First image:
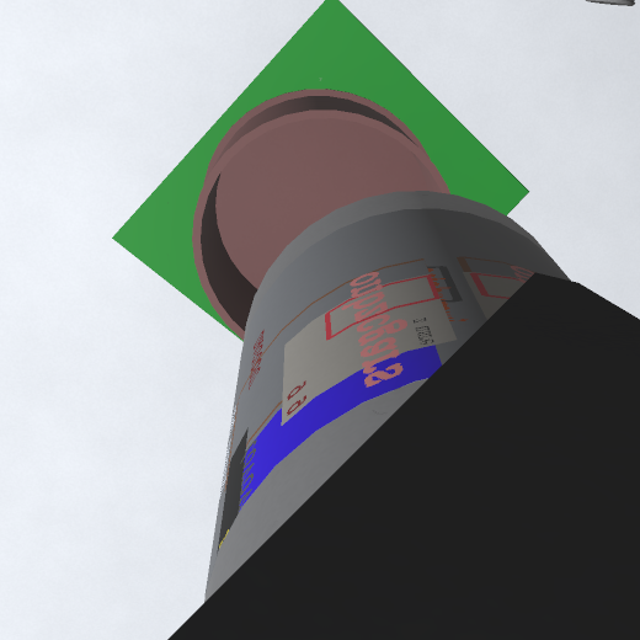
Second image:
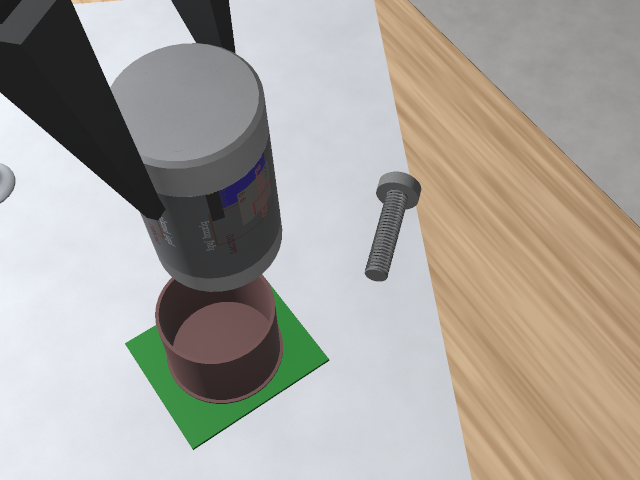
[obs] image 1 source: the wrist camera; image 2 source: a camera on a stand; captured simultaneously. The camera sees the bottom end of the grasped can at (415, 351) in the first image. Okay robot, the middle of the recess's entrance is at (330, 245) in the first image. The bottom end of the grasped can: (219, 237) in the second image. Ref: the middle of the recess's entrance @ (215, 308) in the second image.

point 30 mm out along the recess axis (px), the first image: (334, 271)
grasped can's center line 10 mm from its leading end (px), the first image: (420, 371)
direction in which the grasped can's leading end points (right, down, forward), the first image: [-0.20, -0.38, 0.90]
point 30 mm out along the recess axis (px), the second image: (208, 283)
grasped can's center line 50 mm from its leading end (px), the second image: (204, 180)
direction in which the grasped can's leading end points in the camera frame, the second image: [0.03, 0.51, 0.86]
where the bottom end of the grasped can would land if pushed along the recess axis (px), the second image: (235, 316)
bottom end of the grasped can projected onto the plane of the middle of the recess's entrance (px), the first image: (380, 255)

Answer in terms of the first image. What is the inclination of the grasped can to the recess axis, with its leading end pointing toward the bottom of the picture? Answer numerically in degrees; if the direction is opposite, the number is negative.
-3

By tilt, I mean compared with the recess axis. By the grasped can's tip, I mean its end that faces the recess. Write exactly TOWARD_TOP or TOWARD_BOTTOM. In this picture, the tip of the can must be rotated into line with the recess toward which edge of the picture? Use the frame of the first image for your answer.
TOWARD_BOTTOM

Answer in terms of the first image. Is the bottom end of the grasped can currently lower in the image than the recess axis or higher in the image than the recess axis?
lower

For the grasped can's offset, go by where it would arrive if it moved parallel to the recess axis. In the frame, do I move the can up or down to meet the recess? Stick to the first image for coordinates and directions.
up
